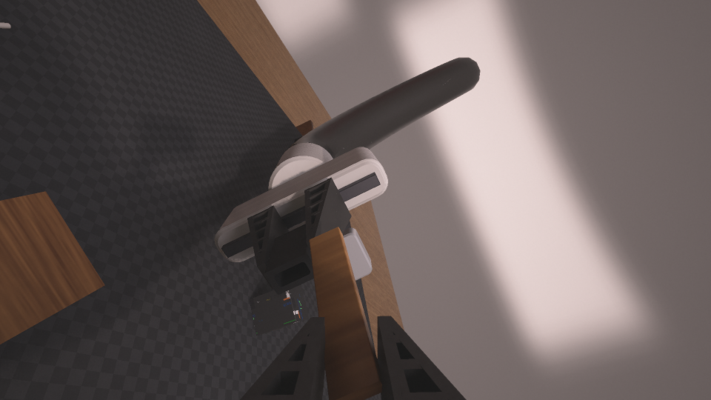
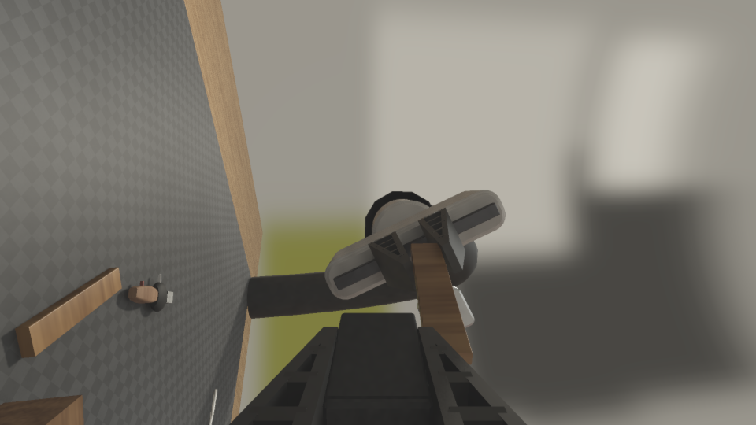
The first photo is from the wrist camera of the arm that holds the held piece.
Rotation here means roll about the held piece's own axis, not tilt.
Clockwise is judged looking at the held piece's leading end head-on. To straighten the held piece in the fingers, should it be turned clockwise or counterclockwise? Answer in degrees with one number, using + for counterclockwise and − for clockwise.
22

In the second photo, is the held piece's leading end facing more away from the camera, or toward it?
Toward

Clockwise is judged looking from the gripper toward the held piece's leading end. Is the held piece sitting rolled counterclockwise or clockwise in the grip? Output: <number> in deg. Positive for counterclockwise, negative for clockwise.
22

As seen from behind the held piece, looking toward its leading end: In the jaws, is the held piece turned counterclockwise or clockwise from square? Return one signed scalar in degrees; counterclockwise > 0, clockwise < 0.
22
